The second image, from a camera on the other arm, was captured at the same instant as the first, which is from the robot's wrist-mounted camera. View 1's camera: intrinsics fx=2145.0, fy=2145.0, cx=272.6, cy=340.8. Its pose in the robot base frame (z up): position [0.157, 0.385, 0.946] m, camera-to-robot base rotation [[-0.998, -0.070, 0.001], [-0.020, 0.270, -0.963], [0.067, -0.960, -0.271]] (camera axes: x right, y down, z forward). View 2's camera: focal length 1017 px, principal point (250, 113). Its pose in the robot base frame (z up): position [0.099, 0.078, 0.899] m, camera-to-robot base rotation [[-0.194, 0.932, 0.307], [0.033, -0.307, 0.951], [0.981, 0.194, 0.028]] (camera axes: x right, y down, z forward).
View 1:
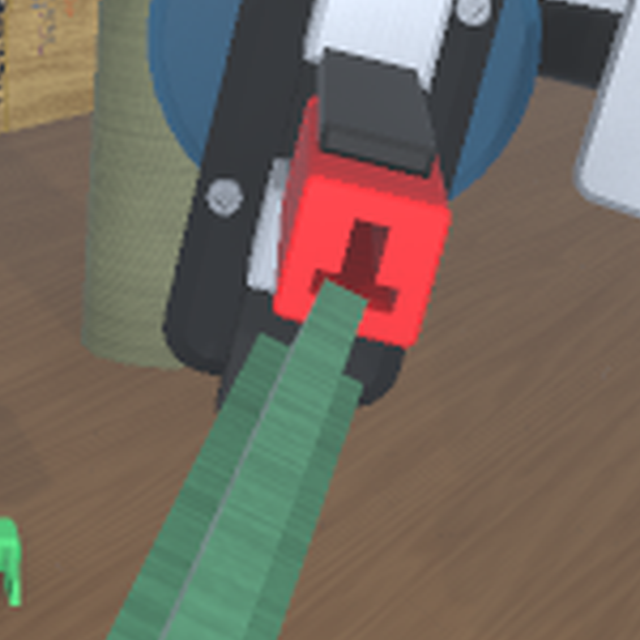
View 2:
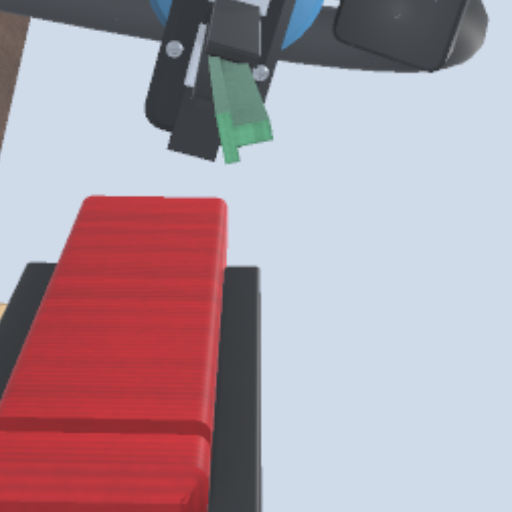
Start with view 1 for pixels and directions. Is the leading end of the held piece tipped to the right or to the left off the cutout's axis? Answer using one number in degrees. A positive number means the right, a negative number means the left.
7.7
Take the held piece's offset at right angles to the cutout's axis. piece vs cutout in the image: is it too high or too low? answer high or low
high
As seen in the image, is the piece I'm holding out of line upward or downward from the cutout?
upward
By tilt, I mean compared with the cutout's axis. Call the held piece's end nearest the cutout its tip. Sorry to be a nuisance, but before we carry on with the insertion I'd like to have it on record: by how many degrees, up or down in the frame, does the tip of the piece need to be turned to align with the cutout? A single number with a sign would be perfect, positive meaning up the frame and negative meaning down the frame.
-1.9°
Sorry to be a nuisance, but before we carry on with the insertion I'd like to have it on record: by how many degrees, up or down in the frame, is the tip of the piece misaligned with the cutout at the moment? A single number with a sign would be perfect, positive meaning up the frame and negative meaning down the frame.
+1.9°
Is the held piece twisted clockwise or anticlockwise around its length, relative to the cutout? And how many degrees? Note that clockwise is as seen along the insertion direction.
Clockwise, 11.3°
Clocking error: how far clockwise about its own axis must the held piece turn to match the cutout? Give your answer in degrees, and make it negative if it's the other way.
-11.3
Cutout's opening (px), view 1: (361, 263)
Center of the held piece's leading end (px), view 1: (322, 336)
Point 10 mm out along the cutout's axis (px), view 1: (363, 291)
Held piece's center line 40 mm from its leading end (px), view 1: (226, 568)
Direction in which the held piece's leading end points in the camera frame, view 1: [0.16, -0.32, 0.93]
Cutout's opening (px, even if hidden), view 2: (155, 260)
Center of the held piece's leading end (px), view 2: (246, 135)
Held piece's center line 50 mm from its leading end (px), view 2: (233, 84)
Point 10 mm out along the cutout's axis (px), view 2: (164, 221)
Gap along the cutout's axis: 58.4 mm
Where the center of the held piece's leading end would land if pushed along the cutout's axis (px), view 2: (240, 315)
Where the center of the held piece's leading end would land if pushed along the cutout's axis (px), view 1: (322, 163)
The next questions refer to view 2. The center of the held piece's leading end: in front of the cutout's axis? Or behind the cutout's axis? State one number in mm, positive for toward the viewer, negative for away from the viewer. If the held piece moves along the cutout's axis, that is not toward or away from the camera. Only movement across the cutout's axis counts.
-5.4
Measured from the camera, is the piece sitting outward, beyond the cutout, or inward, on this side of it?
Outward
